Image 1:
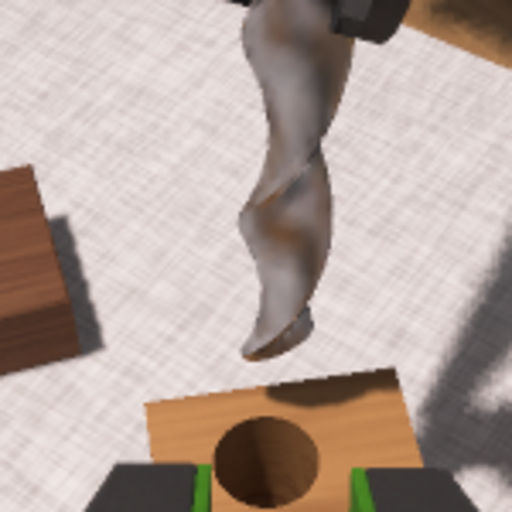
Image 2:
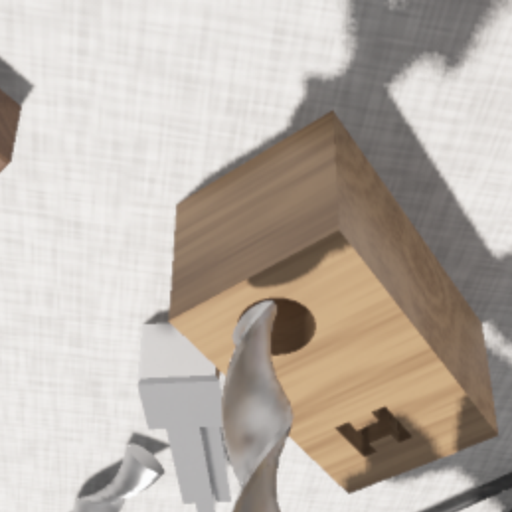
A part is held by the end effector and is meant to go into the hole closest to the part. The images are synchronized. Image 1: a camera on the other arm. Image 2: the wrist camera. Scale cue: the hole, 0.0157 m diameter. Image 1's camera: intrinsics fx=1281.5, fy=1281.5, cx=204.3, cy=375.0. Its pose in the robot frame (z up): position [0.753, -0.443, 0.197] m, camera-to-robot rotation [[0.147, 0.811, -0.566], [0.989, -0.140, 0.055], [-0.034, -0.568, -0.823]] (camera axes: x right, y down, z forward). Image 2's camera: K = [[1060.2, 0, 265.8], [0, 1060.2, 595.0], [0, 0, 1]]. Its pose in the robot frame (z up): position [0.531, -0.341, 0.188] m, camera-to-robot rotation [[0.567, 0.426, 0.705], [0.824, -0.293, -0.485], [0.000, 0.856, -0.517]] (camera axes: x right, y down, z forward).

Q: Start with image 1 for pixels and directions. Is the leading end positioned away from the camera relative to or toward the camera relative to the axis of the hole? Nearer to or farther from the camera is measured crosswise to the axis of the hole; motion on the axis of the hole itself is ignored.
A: away
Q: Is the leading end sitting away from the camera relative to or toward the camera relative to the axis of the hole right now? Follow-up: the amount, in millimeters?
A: away, 13.5 mm
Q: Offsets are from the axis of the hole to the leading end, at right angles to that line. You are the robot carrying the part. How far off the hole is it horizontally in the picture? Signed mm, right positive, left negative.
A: +1.3 mm
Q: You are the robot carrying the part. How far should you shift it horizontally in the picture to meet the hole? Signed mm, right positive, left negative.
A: -1.3 mm
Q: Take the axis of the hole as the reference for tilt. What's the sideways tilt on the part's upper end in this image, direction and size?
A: Right, 1.5°
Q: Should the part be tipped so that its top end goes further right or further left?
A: left
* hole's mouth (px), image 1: (266, 461)
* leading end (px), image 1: (277, 338)
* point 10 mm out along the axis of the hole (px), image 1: (266, 425)
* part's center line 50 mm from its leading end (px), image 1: (294, 81)
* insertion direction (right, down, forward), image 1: [0.03, 0.57, 0.82]
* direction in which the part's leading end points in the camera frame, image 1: [0.01, 0.56, 0.83]
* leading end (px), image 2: (254, 323)
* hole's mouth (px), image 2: (276, 327)
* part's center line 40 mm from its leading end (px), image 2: (260, 502)
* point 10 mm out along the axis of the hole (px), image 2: (276, 364)
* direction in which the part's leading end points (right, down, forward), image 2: [-0.03, -0.86, 0.51]
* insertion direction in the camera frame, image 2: [0.00, -0.86, 0.52]
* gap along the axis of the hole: 12.2 mm
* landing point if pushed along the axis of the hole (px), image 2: (254, 276)
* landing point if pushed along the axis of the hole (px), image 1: (276, 385)
